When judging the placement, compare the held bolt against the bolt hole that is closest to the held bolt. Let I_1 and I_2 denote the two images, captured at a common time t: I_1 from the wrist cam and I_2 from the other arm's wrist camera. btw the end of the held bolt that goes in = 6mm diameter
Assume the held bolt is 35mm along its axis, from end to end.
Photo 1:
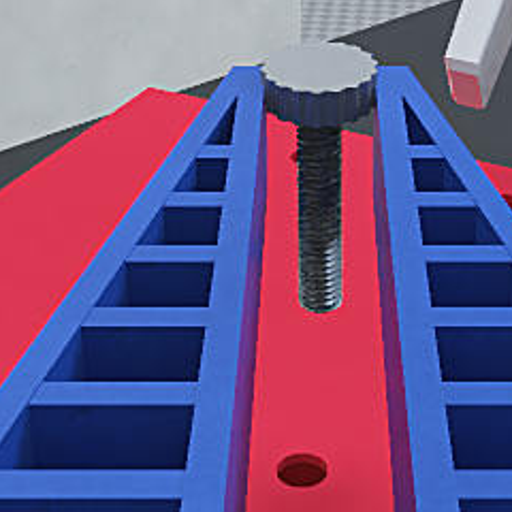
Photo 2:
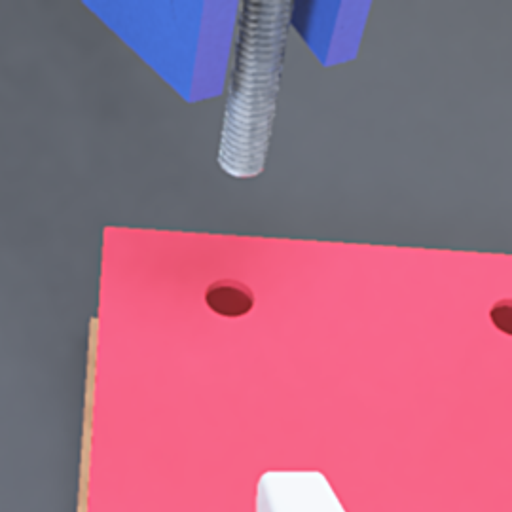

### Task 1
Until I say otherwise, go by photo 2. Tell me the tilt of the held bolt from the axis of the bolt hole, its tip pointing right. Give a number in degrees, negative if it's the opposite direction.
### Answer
1

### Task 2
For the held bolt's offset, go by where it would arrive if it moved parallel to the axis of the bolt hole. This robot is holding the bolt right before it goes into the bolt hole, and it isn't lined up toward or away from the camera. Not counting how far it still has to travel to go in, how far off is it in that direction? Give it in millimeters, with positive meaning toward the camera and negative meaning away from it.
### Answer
+1.9 mm

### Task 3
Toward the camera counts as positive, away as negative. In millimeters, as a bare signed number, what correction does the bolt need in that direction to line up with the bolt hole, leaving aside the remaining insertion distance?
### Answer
-1.9

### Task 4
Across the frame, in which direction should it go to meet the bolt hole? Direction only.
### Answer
right

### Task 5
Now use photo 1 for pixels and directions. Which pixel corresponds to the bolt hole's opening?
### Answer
(302, 470)

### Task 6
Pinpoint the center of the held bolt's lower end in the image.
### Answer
(320, 301)

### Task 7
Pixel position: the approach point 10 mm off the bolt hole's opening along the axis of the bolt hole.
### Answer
(301, 413)

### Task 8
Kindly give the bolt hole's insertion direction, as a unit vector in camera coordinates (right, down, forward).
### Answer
[0.00, 0.91, 0.42]

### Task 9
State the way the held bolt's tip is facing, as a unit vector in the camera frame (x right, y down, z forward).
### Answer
[0.00, 0.89, 0.46]

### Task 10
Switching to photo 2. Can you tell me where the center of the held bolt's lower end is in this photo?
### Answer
(241, 162)

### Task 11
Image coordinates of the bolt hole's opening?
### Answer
(229, 298)

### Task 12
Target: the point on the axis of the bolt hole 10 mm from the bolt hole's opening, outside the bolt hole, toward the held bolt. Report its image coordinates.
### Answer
(238, 250)

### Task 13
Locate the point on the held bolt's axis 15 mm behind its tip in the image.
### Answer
(257, 64)

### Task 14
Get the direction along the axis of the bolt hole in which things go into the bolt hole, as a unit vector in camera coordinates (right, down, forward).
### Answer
[-0.07, 0.56, 0.83]

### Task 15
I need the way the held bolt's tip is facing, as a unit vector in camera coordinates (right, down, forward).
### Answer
[-0.05, 0.58, 0.81]

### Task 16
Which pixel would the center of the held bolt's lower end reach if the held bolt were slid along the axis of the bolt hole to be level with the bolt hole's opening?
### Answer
(215, 305)

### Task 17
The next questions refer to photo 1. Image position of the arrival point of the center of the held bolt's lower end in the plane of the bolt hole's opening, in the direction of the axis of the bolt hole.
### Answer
(320, 467)

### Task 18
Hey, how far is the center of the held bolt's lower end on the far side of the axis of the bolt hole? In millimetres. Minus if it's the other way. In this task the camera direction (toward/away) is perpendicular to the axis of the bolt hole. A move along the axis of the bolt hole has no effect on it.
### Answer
0.5

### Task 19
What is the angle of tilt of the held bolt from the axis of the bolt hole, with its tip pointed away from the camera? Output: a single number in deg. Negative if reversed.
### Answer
2
